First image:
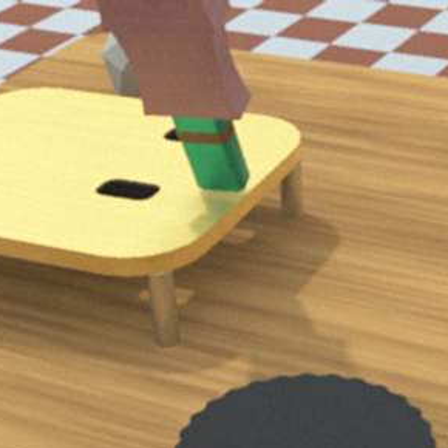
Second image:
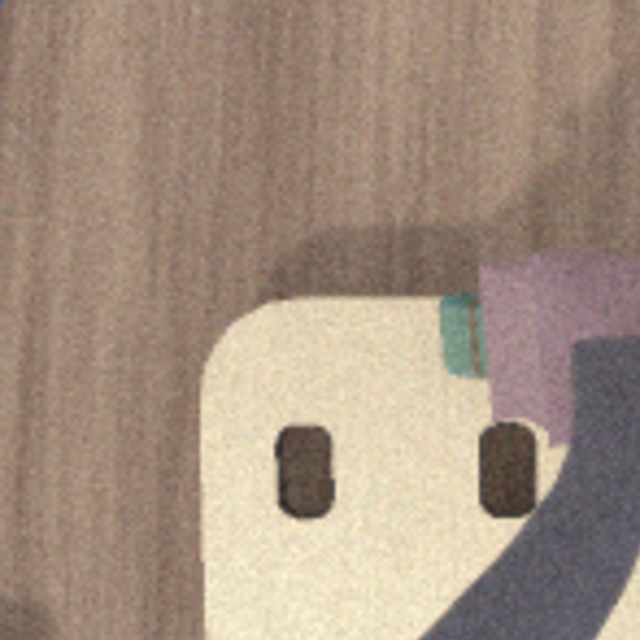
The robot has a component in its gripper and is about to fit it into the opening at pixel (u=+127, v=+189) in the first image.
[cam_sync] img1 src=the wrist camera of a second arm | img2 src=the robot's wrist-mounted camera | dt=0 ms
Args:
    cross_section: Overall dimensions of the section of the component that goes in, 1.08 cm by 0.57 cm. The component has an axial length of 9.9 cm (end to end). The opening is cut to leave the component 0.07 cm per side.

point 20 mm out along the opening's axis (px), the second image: (504, 488)
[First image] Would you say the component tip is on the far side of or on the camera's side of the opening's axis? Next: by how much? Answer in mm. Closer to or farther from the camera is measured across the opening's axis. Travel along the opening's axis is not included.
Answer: 4.6 mm to the camera's side
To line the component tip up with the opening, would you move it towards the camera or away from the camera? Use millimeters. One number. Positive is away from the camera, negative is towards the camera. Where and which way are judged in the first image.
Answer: 4.6
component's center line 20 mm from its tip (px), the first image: (197, 105)
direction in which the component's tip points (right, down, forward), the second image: [-0.36, 0.04, 0.93]
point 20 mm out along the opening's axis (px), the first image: (115, 95)
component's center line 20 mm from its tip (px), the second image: (509, 340)
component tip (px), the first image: (224, 181)
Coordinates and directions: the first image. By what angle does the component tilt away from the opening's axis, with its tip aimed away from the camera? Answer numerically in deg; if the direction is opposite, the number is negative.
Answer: 17.9
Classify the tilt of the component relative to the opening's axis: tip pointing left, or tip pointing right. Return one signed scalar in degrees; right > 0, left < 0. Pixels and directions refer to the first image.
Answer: 11.5
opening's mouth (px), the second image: (507, 471)
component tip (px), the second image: (459, 334)
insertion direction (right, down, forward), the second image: [0.00, 0.05, 1.00]
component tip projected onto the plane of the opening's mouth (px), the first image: (224, 189)
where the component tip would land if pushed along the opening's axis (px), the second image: (460, 334)
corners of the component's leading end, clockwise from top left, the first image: (205, 169), (252, 172), (243, 192), (196, 189)
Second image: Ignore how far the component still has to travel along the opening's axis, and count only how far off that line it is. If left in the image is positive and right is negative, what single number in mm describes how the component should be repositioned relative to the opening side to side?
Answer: -6.5 mm
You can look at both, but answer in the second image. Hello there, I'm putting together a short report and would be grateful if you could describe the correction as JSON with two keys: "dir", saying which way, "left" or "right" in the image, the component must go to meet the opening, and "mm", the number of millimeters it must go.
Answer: {"dir": "right", "mm": 6.5}
